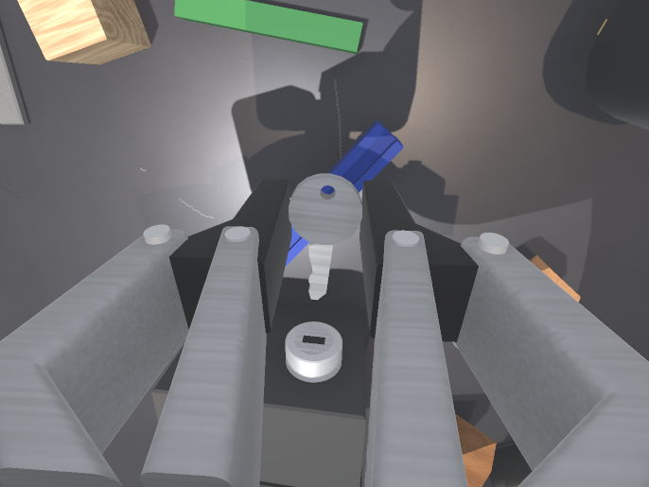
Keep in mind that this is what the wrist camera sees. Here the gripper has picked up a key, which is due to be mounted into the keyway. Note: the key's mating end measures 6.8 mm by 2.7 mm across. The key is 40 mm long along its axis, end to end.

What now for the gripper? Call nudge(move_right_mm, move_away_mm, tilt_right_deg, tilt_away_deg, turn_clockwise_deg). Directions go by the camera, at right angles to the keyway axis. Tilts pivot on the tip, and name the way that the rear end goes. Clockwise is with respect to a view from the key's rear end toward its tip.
nudge(0.0, -0.2, -5, 5, 4)
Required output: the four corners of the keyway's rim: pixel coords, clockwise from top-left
[303, 335], [325, 337], [324, 344], [302, 342]
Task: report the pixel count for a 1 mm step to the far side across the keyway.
2.2
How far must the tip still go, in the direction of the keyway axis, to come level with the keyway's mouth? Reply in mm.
17 mm
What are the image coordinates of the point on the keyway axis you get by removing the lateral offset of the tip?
[314, 297]
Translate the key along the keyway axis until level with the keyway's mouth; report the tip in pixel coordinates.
[314, 339]
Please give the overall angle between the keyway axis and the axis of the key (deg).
7
